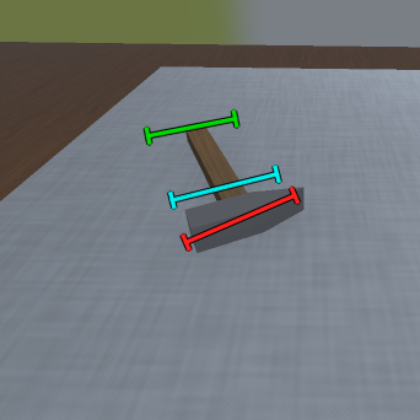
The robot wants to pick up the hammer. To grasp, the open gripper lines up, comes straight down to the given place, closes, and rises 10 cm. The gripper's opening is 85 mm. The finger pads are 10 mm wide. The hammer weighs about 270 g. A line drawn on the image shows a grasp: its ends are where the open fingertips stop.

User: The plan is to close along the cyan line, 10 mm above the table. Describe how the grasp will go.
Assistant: It's held firmly, and lifts cleanly.
